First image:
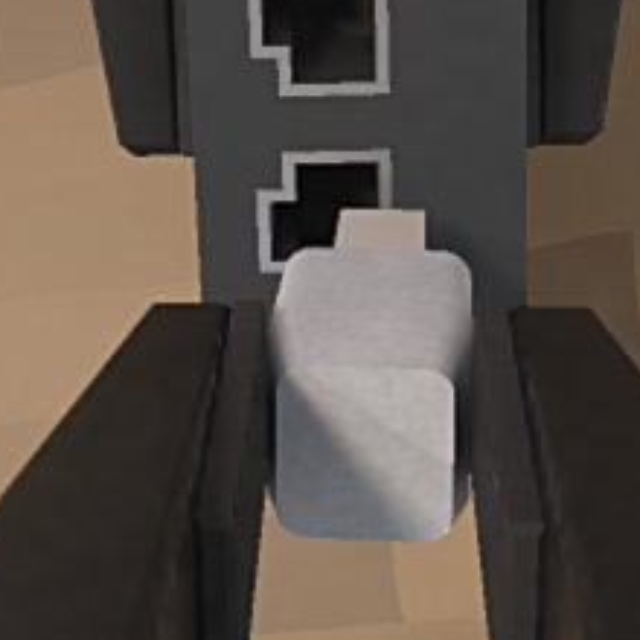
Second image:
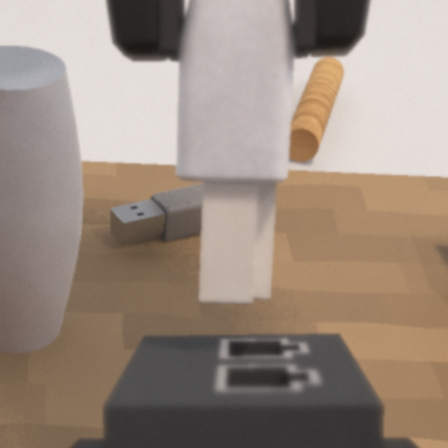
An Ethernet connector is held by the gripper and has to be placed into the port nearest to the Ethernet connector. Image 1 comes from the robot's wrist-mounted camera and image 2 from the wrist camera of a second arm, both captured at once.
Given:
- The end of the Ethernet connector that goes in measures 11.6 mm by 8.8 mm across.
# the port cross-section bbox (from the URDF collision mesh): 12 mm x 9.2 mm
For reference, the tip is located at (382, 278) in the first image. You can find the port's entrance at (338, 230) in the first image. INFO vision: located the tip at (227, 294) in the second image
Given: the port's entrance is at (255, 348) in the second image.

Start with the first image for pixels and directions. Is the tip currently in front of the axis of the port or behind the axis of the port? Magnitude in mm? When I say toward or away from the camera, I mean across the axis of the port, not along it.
Behind, 1.7 mm
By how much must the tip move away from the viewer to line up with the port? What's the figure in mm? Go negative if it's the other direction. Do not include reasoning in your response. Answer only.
-1.7
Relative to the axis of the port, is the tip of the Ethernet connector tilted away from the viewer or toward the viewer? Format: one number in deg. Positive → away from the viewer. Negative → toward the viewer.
5
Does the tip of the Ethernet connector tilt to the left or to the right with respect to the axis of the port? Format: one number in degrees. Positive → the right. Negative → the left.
3
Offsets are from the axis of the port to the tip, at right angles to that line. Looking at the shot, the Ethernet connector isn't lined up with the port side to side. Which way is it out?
Right
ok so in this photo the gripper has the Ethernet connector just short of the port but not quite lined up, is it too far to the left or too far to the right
too far to the right
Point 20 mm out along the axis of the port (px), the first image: (338, 325)
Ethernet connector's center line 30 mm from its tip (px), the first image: (368, 414)
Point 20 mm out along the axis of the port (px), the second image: (254, 191)
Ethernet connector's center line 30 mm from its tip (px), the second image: (238, 51)
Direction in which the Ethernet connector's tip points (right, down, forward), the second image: [-0.01, 0.96, 0.29]
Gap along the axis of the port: 6.9 mm
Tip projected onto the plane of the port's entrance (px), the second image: (228, 346)
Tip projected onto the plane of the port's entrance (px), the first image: (380, 247)
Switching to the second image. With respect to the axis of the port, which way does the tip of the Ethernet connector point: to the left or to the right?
Left
